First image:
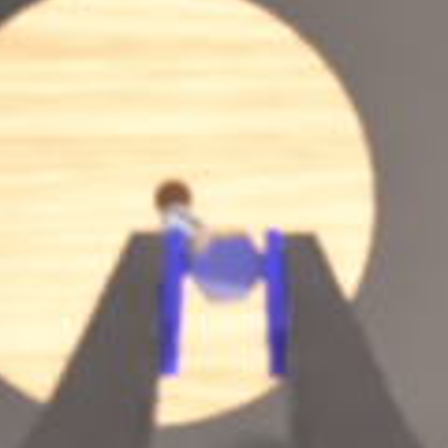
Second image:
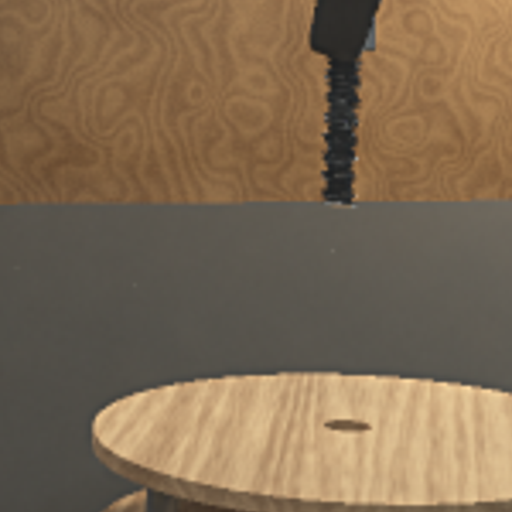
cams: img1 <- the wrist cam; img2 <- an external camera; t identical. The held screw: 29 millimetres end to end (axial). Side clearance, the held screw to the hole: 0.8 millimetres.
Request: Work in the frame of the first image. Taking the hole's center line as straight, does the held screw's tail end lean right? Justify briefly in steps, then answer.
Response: Tip at (176, 224)
20 mm back along its center line: (211, 254)
If it were straight, that would be at (189, 257)
The difference has a component of 22.1 px right
At about 7.45 px/mm, that's 22.1 / 7.45 = 3.0 mm
Its tail end leans asin(3.0 / 20) = 9° that way, so its tip points left
Final answer: yes
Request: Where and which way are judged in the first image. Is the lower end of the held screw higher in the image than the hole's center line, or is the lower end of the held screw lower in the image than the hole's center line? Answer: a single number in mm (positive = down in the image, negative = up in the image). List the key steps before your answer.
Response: Tip at (176, 224), hole at (173, 199)
Gap along the axis ≈ 35.1 mm
Pushed straight in, it lands at (160, 182)
Its miss has a component of 16.9 px up in the image
Scale that way ≈ 5.46 px/mm
Offset = 16.9 / 5.46 = 3.1 mm
Final answer: -3.1
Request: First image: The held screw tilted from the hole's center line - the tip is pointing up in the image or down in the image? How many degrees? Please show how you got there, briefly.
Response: Tip at (176, 224)
20 mm back along its center line: (211, 254)
If it were straight, that would be at (189, 257)
The difference has a component of 1.5 px up in the image
At about 7.24 px/mm, that's 1.5 / 7.24 = 0.2 mm
Its tail end leans asin(0.2 / 20) = 1° that way, so its tip points down in the image
Final answer: 1° down
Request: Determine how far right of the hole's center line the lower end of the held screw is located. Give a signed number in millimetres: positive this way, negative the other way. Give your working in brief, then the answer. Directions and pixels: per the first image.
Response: Tip at (176, 224), hole at (173, 199)
Gap along the axis ≈ 35.1 mm
Pushed straight in, it lands at (160, 182)
Its miss has a component of 12.6 px left
Scale that way ≈ 5.54 px/mm
Offset = 12.6 / 5.54 = 2.3 mm
Final answer: -2.3
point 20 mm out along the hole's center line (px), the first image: (183, 222)
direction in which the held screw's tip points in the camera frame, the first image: [-0.33, -0.27, 0.90]
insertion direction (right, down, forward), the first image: [-0.19, -0.29, 0.94]
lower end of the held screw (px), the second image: (338, 206)
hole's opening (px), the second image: (347, 425)
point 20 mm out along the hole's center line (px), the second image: (353, 301)
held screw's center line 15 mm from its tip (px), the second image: (342, 107)
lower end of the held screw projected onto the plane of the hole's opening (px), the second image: (327, 428)
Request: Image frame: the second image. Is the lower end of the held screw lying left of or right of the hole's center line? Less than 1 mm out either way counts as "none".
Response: left
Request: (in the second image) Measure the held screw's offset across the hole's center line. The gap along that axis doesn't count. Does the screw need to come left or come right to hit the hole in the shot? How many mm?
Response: Right, 3.1 mm
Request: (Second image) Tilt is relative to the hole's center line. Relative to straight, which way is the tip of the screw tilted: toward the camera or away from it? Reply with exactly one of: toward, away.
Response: toward
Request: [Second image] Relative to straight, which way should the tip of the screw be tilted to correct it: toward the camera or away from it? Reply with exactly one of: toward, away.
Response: away
